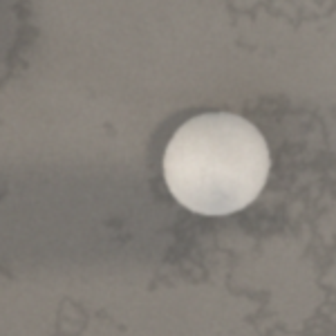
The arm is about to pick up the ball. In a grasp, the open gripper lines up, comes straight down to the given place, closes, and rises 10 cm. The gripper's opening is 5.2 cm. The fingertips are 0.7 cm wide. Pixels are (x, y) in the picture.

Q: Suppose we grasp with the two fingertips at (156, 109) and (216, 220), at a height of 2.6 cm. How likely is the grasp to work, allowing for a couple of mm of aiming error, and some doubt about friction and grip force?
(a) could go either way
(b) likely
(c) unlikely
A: a
